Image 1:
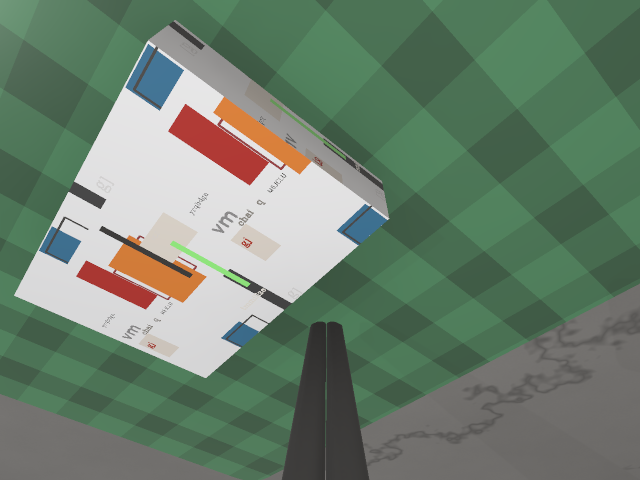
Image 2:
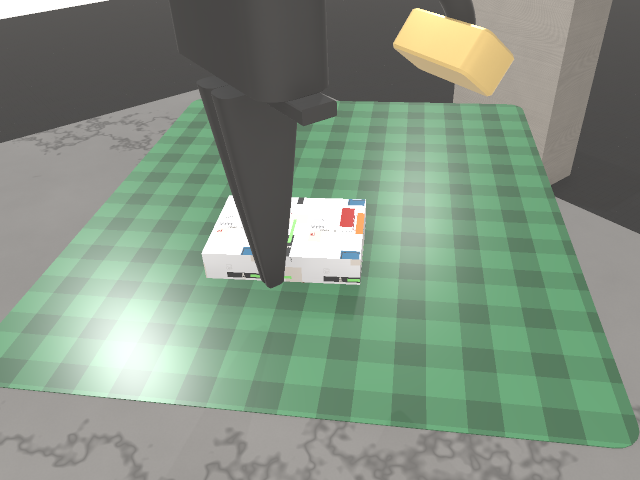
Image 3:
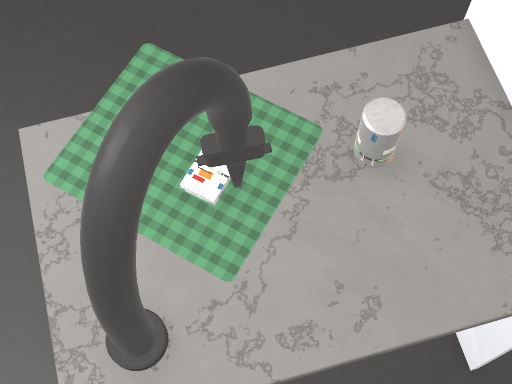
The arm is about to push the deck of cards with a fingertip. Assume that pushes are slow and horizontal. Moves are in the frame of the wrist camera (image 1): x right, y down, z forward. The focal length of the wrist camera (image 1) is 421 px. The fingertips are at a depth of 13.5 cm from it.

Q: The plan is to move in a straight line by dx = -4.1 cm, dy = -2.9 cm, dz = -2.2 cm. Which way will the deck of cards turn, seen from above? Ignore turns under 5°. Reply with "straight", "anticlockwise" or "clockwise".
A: straight

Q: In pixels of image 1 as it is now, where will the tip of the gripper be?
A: (175, 240)

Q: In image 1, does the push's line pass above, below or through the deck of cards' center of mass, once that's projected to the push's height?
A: Through it

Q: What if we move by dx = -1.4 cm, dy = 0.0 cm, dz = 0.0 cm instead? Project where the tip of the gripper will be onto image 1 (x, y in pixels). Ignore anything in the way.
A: (282, 329)

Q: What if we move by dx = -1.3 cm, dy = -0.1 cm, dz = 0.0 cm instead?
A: (284, 324)

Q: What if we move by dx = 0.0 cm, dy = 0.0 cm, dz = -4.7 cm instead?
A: (329, 376)
